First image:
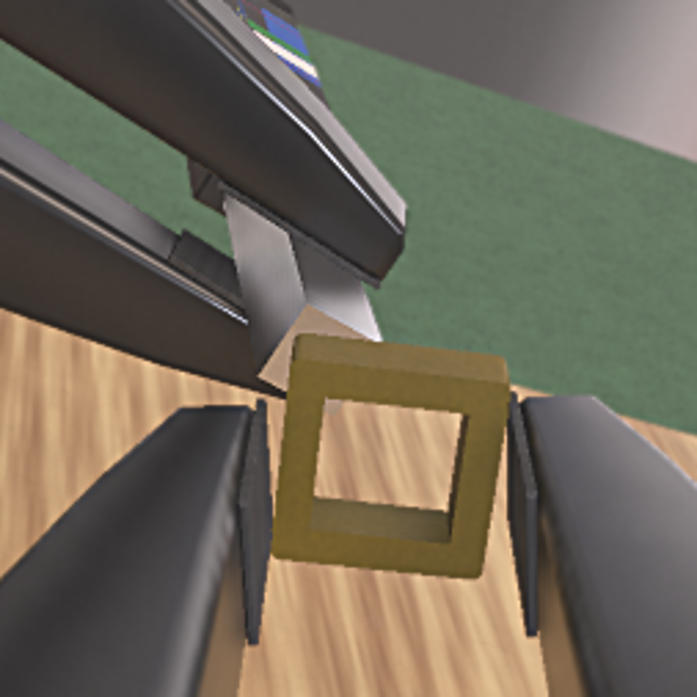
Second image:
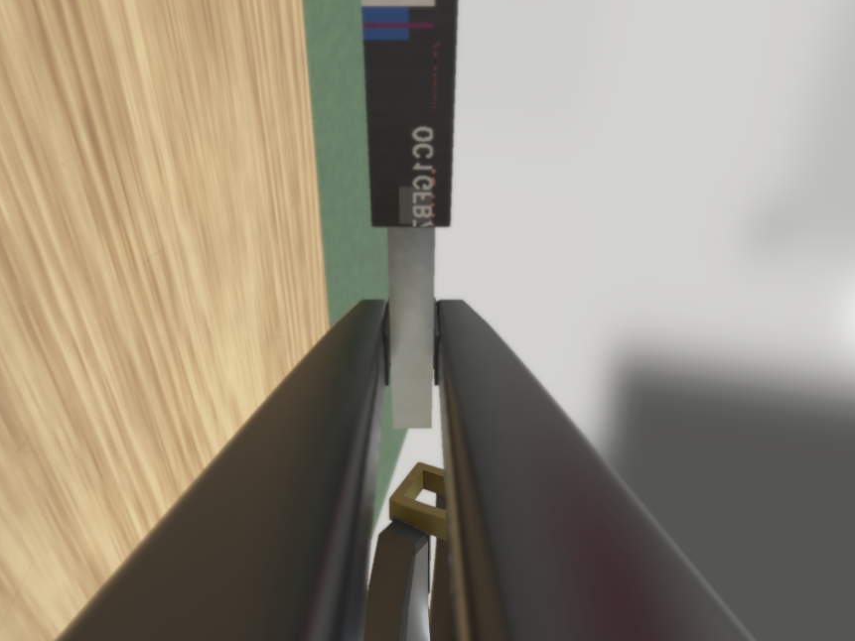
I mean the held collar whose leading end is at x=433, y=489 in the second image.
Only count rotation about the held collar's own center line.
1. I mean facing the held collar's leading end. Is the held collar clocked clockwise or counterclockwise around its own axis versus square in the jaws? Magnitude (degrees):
Counterclockwise, 8.7°
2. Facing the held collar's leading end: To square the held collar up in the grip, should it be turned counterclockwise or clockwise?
Clockwise
